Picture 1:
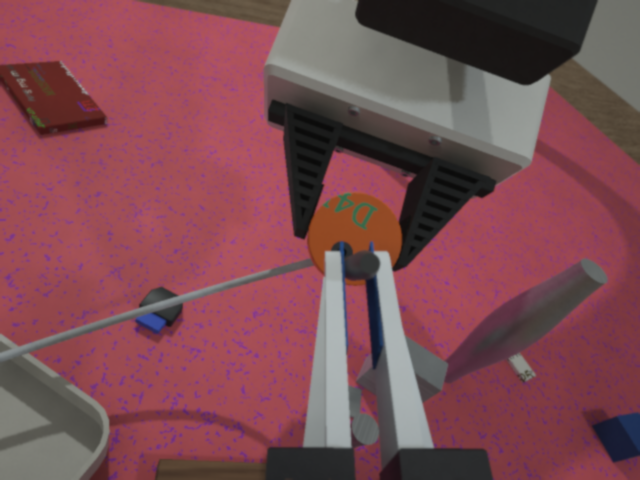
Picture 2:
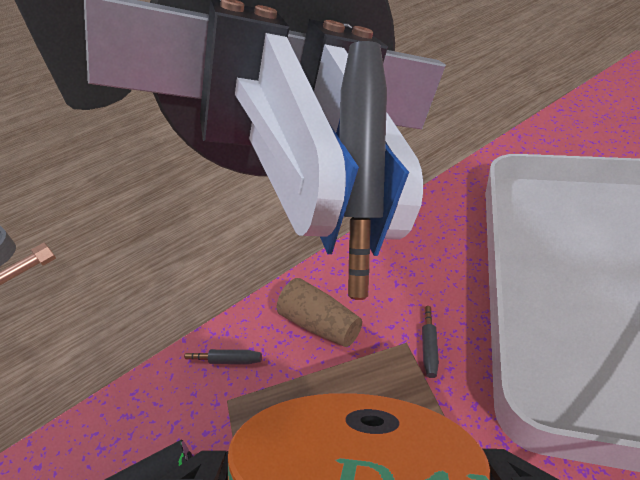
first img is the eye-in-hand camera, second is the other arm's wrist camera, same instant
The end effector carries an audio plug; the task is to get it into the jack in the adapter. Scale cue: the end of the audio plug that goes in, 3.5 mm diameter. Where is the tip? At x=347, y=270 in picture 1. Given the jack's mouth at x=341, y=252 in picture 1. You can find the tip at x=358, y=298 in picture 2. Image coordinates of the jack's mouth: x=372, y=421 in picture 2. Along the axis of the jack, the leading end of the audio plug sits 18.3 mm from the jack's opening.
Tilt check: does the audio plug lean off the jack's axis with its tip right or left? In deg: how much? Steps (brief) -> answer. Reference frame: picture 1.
Tip at x=347, y=270
30 mm back along its center line: x=362, y=265
If it were straight, that would be at x=360, y=269
The difference has a component of 1.7 px right
At about 3.75 px/mm, that's 1.7 / 3.75 = 0.5 mm
Its rear end leans asin(0.5 / 30) = 1° that way, so its tip points left
Final answer: Left, 1°
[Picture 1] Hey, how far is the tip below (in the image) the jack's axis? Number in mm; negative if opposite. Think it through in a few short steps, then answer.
Tip at x=347, y=270, jack at x=341, y=252
Gap along the axis ≈ 18.3 mm
Pushed straight in, it lands at x=341, y=270
Its miss has a component of 18.4 px down in the image
Scale that way ≈ 2.62 px/mm
Offset = 18.4 / 2.62 = 7.0 mm
Final answer: +7.0
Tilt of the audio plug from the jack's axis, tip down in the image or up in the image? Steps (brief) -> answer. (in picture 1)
Tip at x=347, y=270
30 mm back along its center line: x=362, y=265
If it were straight, that would be at x=360, y=269
The difference has a component of 3.7 px up in the image
At about 3.77 px/mm, that's 3.7 / 3.77 = 1.0 mm
Its rear end leans asin(1.0 / 30) = 2° that way, so its tip points down in the image
Final answer: Down
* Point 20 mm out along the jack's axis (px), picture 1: x=348, y=249
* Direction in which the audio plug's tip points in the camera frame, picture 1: [-0.04, 0.10, 0.99]
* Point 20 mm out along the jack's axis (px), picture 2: x=376, y=296
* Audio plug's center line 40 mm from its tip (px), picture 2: x=364, y=55
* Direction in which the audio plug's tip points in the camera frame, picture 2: [-0.02, 0.99, 0.10]
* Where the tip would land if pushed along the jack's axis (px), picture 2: x=355, y=403
